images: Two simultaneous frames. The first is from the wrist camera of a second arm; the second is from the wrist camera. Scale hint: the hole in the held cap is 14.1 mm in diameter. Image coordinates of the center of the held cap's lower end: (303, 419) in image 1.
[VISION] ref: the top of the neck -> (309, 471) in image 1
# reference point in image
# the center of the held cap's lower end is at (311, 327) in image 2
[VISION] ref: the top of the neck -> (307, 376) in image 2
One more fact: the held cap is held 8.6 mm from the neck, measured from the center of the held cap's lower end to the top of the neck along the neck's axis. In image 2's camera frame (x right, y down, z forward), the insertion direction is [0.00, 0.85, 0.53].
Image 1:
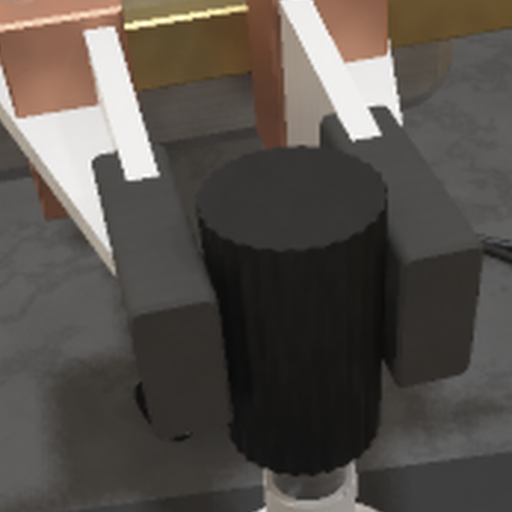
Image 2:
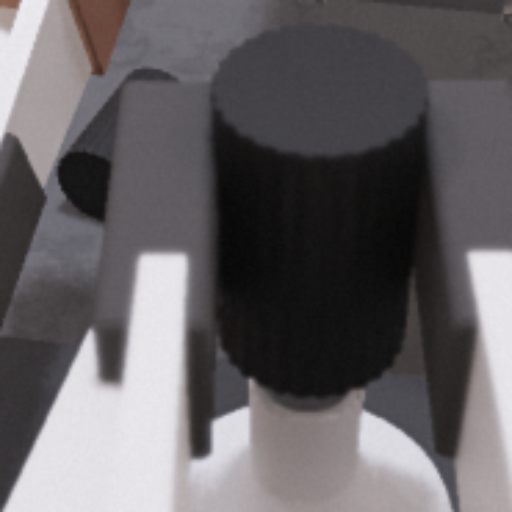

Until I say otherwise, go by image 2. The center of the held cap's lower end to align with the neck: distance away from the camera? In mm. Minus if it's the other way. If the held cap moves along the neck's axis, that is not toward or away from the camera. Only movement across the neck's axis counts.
1
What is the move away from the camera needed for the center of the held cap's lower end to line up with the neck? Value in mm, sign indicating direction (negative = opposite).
1
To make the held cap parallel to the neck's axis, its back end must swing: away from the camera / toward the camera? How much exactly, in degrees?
toward, 0.1 degrees
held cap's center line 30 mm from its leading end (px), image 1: (291, 200)
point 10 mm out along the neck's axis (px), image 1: (306, 416)
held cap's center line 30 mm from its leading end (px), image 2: (320, 92)
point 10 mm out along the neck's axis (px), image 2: (309, 312)
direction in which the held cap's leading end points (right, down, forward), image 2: [0.00, 0.85, 0.53]
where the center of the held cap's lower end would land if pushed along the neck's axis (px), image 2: (309, 382)
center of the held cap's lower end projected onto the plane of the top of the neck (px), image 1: (306, 467)
